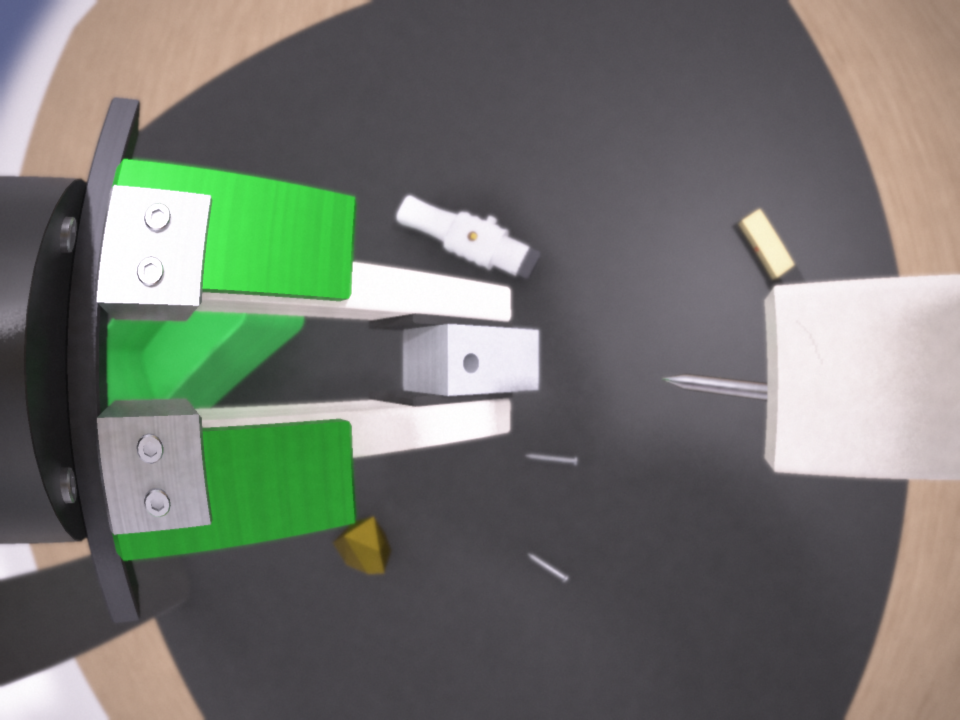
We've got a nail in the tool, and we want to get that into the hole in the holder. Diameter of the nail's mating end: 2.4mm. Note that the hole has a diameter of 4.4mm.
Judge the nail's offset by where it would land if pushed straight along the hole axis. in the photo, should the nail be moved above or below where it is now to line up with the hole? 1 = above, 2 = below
1
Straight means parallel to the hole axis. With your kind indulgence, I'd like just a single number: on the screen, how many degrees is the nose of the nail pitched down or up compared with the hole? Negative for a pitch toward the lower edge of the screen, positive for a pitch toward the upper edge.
+5°
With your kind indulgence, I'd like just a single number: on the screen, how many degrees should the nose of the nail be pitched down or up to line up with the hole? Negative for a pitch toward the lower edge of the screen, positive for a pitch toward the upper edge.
-5°
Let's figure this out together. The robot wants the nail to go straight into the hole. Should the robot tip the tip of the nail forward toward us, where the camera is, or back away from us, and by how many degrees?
Back away from us, 9 degrees.
